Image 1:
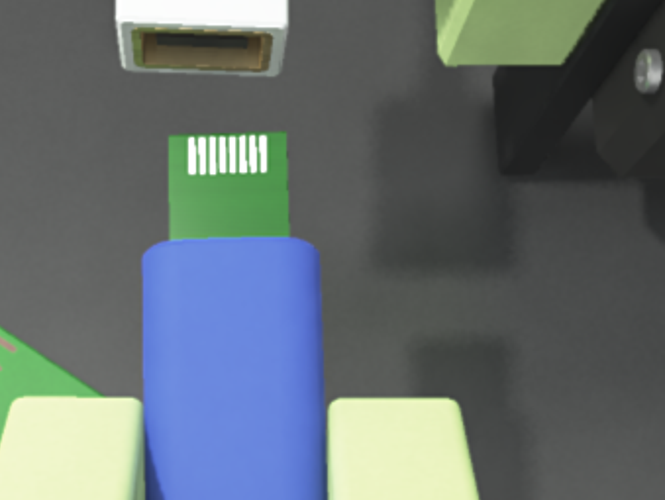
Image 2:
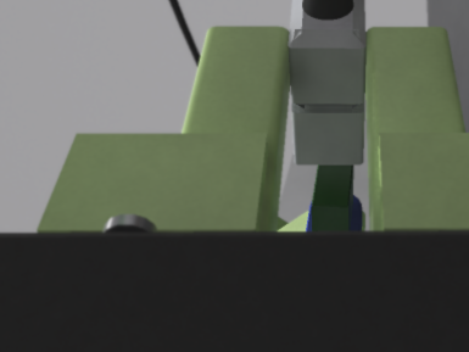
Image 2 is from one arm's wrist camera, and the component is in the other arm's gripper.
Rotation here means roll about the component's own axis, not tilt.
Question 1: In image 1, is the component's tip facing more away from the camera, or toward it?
away

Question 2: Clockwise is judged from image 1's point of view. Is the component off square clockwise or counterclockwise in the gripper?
counterclockwise
